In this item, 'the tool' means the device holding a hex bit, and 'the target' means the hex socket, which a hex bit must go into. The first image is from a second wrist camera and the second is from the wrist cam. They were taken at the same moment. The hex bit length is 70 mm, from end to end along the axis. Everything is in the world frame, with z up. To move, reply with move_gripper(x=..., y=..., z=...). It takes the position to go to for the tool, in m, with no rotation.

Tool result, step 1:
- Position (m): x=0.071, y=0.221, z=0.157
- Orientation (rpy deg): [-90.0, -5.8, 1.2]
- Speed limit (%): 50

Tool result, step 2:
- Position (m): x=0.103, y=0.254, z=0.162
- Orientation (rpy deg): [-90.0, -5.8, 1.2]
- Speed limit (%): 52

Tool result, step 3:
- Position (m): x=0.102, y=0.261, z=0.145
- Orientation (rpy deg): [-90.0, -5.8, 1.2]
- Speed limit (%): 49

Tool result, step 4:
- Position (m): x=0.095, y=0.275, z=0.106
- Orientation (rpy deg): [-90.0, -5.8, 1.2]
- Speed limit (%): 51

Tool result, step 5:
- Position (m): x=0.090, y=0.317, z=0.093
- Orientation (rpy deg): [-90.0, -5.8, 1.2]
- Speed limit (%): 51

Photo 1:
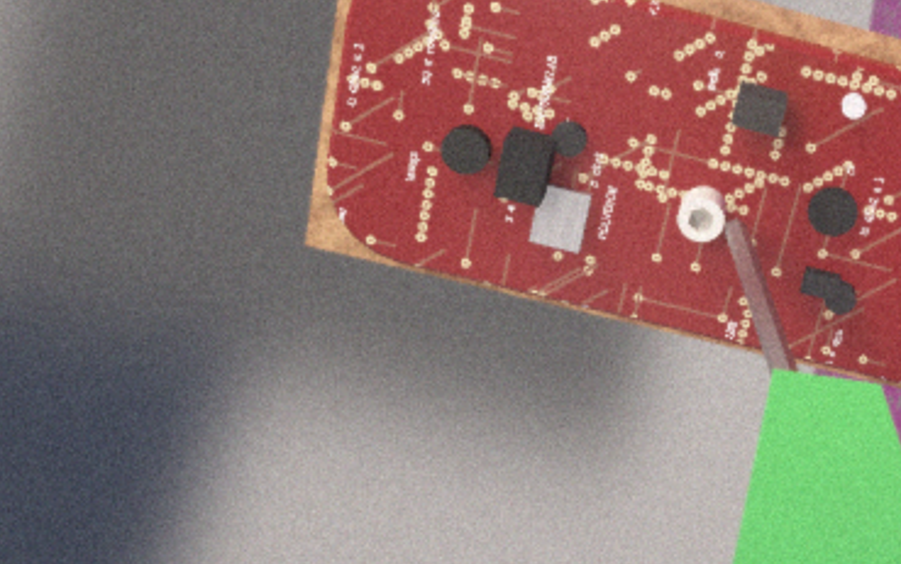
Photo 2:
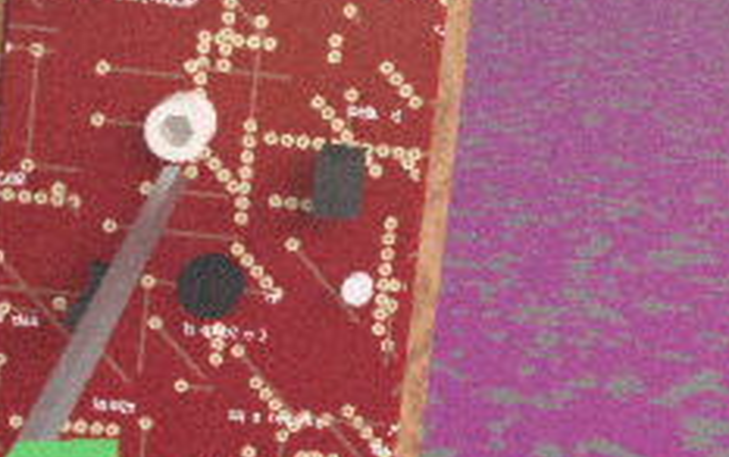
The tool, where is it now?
x=0.090, y=0.317, z=0.093

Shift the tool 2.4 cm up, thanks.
move_gripper(x=0.090, y=0.317, z=0.117)
